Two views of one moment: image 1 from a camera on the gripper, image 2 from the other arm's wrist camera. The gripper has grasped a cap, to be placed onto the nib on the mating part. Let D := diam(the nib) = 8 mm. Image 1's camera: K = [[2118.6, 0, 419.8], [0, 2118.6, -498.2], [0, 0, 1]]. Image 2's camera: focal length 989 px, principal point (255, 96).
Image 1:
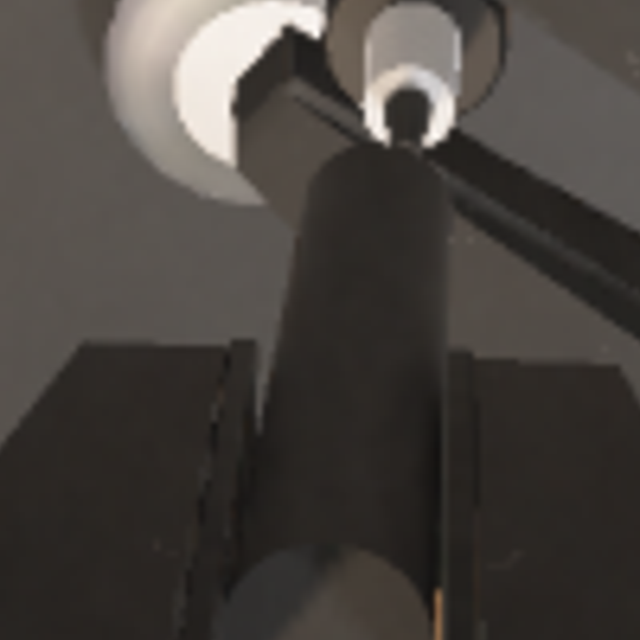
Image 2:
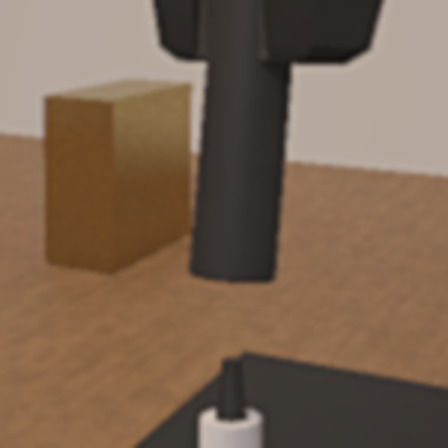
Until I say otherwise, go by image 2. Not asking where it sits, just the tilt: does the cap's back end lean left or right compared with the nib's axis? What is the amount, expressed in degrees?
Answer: right, 4.3°
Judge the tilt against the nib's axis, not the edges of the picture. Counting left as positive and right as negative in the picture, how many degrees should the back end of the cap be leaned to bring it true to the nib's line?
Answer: 4.3°
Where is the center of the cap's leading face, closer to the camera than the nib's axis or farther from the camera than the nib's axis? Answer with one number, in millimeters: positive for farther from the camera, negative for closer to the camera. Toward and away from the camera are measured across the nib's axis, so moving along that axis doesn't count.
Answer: 2
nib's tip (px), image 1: (404, 155)
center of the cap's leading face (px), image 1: (378, 211)
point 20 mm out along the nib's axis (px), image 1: (390, 315)
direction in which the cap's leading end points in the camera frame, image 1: [0.04, -0.14, 0.99]
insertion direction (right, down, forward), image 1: [0.04, -0.23, 0.97]
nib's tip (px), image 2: (231, 359)
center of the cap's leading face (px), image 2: (231, 277)
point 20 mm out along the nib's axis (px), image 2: (232, 192)
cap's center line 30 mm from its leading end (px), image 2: (252, 32)
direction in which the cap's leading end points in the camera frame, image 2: [-0.08, 1.00, -0.05]
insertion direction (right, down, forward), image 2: [-0.01, 1.00, 0.01]
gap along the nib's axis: 9 mm
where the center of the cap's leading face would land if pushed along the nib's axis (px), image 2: (231, 355)
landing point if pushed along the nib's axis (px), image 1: (385, 141)
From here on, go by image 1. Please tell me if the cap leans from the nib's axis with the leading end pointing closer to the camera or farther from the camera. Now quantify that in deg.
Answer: farther, 5.4°
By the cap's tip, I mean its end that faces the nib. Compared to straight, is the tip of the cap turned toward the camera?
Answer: No
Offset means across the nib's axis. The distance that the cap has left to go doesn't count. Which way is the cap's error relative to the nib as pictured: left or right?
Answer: Left
